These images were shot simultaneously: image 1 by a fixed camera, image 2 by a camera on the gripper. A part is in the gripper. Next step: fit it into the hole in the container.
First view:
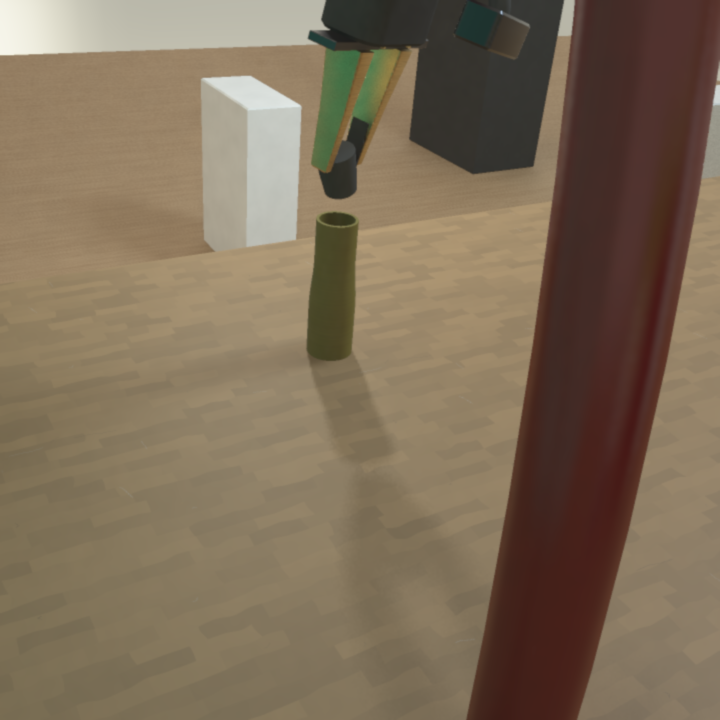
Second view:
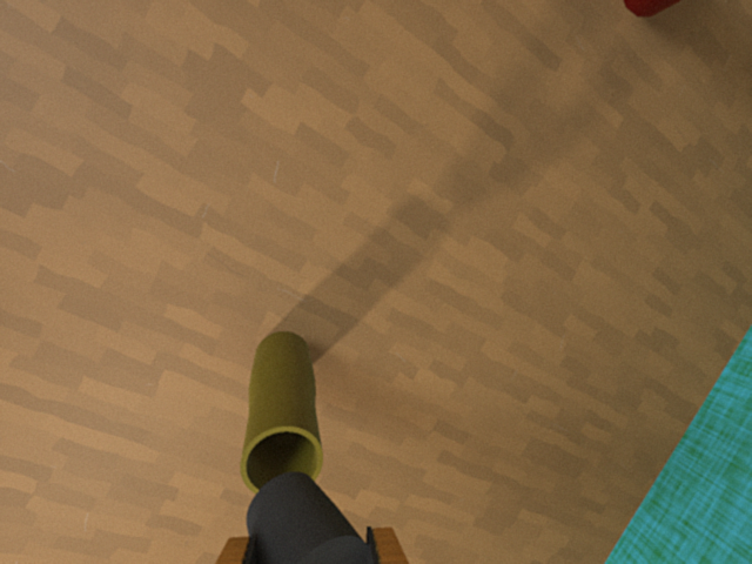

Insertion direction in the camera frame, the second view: [-0.24, -0.18, 0.95]
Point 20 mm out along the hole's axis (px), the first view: x=339, y=194
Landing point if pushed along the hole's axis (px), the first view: x=338, y=219
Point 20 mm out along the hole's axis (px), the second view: x=282, y=499
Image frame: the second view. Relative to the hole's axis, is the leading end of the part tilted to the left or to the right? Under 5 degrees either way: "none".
Left
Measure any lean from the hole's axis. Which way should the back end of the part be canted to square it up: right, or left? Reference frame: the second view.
It should be canted left.
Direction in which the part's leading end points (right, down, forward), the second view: [-0.54, -0.18, 0.82]
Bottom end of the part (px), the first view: x=340, y=189
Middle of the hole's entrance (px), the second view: x=282, y=463
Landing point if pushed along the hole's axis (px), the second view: x=283, y=461
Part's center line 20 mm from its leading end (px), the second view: x=305, y=550
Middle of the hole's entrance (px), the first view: x=337, y=219
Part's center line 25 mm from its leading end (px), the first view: x=336, y=161
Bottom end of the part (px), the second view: x=283, y=505
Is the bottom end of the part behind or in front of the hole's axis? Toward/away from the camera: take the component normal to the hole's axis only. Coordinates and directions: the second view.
In front
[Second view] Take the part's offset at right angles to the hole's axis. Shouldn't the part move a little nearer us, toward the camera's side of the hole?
No
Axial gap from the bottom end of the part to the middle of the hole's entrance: 2.40 cm
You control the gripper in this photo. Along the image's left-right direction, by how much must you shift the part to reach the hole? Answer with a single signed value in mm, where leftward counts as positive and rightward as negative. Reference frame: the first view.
+0.8 mm
